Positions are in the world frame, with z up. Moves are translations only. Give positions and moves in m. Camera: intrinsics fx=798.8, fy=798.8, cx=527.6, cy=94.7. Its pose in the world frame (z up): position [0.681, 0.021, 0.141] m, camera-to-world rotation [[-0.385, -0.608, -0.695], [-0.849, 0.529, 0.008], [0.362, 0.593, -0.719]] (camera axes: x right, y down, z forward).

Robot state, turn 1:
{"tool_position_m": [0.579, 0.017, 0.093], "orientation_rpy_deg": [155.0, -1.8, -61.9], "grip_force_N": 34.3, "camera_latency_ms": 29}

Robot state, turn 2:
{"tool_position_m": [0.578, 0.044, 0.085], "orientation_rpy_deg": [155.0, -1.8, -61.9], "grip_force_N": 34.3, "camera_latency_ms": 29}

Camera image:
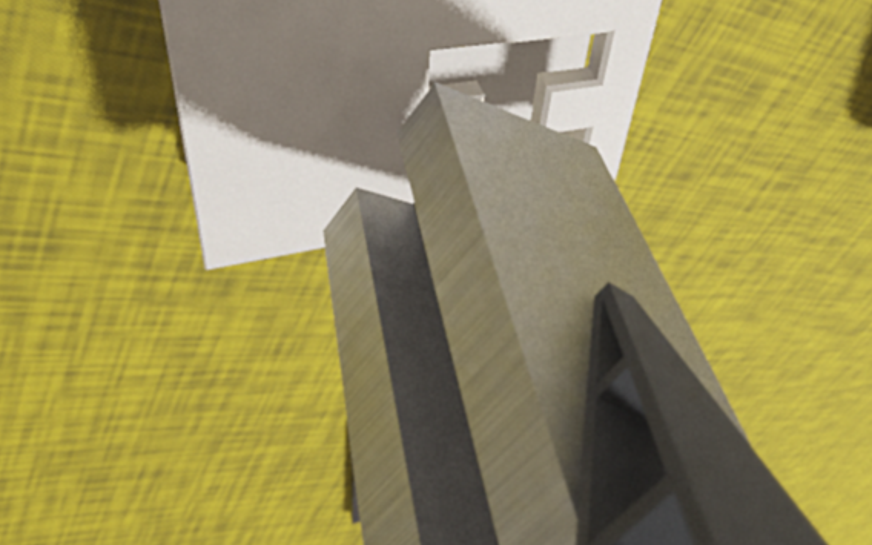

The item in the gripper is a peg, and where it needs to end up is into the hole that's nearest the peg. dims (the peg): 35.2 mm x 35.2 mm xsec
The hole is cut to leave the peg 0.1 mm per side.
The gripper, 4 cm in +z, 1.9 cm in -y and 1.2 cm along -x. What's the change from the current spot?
[-0.012, -0.019, 0.040]
